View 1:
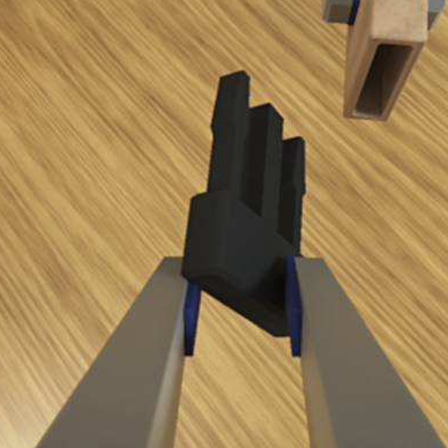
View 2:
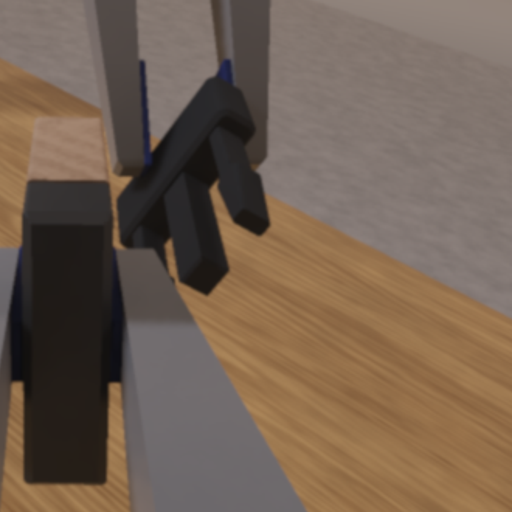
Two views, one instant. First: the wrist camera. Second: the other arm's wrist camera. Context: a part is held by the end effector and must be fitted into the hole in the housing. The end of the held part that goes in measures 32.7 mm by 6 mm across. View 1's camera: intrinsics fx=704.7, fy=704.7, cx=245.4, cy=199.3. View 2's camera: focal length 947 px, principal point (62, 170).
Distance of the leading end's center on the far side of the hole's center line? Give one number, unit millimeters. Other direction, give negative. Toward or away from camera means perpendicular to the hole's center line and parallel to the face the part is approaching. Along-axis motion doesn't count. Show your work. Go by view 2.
View 2: leading end at (204, 278), hole at (67, 227)
View 1: leading end at (265, 111), hole at (379, 84)
Let g be the gap along the axis, d the offset away from view 2's camera, and s the offset to the right in view 2
s ≈ 21.0 mm
In view 2 it looks -8.3 mm out along the axis: 0.37 g - 0.91 d + 0.17 s = -8.3
In view 1 it looks 6.0 mm out along the axis: 0.89 g + 0.42 d - 0.15 s = 6.0
Solving: g = 3.5 mm, d = 14.5 mm
=> 14.5

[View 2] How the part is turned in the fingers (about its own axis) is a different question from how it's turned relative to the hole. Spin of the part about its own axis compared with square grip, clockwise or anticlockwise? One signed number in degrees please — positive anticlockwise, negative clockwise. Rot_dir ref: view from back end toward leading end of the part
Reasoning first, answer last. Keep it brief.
Across its leading end, its midline runs from (155, 335) to (257, 215)
Square in the fingers, that would run from (196, 345) to (213, 204)
So it's rolled about 30° anticlockwise
=> 30

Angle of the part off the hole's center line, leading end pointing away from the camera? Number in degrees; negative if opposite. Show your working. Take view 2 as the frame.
Leading end at (204, 278)
30 mm back along its center line: (185, 187)
If it were straight, that would be at (184, 213)
The difference has a component of 27.4 px nearer to the camera
At about 4.72 px/mm, that's 27.4 / 4.72 = 5.8 mm
Its back end leans asin(5.8 / 30) = 11° that way, so its leading end points further from the camera
=> 11

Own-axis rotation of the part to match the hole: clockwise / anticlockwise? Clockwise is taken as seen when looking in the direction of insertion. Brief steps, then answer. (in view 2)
Across its leading end, its midline runs from (155, 335) to (257, 215)
Matched to the hole, that would run from (197, 345) to (211, 204)
So it's rolled about 31° anticlockwise
=> Clockwise
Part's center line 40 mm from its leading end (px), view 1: (251, 280)
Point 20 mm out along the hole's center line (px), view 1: (376, 175)
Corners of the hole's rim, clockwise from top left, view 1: (378, 42), (414, 45), (380, 118), (351, 115)
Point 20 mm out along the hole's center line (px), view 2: (68, 186)
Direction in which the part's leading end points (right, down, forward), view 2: [0.00, 0.50, -0.87]
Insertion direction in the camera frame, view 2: [-0.01, 0.32, -0.95]
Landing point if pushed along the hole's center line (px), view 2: (207, 287)
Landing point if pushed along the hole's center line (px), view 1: (266, 97)

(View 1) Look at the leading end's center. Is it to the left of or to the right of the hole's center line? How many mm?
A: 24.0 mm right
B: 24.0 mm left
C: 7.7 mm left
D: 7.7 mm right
B

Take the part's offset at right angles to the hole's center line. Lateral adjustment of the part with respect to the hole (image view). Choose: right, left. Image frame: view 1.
Right
